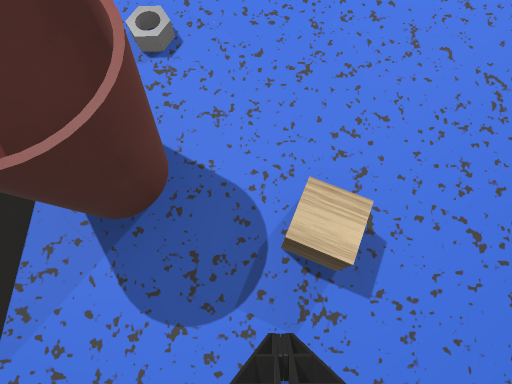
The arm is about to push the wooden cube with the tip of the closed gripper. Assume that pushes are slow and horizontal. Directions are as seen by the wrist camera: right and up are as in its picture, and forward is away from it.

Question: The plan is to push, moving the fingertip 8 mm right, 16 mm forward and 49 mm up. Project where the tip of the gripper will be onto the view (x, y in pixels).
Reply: (293, 233)

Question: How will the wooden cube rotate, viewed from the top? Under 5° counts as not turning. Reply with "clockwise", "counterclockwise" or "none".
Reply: clockwise
